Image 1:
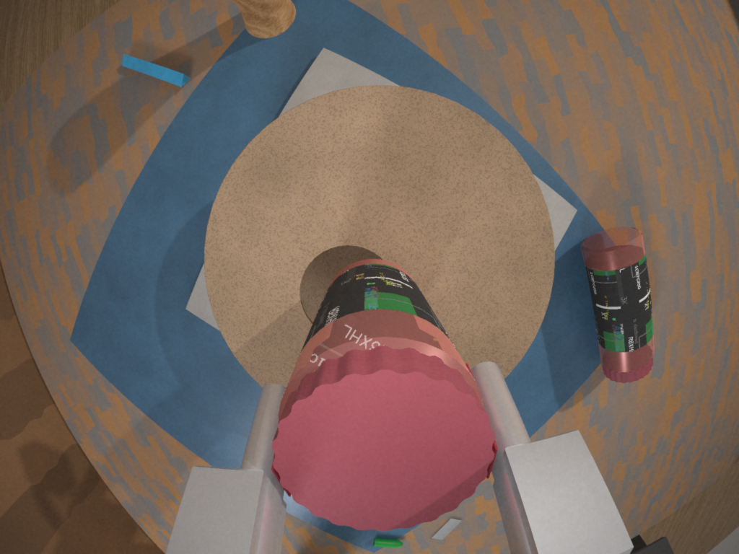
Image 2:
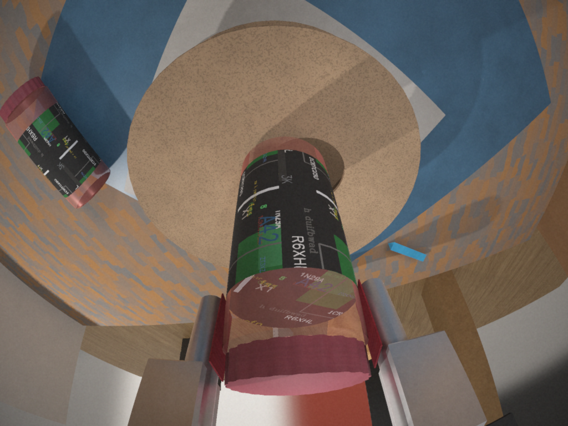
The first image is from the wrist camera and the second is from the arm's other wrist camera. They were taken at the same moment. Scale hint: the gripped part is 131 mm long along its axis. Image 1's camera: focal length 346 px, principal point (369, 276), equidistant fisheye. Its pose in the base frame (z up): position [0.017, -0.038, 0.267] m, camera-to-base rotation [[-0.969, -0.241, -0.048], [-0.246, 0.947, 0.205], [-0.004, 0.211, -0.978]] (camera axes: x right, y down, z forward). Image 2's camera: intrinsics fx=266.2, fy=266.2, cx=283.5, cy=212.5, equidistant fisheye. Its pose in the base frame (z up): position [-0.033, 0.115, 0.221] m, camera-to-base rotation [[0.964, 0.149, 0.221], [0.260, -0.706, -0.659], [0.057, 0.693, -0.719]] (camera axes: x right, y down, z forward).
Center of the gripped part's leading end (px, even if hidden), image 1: (372, 306)
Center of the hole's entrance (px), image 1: (348, 294)
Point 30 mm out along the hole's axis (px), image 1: (344, 309)
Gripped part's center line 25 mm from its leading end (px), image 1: (374, 320)
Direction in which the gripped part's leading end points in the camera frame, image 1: [-0.01, -0.21, 0.98]
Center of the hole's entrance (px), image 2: (303, 174)
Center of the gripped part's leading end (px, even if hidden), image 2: (283, 172)
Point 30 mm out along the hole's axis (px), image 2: (309, 202)
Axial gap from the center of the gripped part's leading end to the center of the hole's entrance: 4.9 mm
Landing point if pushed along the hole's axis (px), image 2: (283, 168)
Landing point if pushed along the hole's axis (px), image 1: (372, 303)
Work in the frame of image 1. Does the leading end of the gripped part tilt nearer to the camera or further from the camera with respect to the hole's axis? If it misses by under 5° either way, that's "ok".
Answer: ok
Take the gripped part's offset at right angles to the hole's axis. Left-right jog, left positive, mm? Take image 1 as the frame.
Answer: 15.0 mm
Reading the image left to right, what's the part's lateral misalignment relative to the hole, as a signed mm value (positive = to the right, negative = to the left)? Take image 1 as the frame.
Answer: +15.0 mm
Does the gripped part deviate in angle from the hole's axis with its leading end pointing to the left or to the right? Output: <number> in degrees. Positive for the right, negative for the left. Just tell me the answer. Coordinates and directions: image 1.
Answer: -1
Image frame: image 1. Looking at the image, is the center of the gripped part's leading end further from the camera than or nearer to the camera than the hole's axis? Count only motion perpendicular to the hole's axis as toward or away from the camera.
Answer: Further
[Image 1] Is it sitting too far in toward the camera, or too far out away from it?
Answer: Too far out away from it
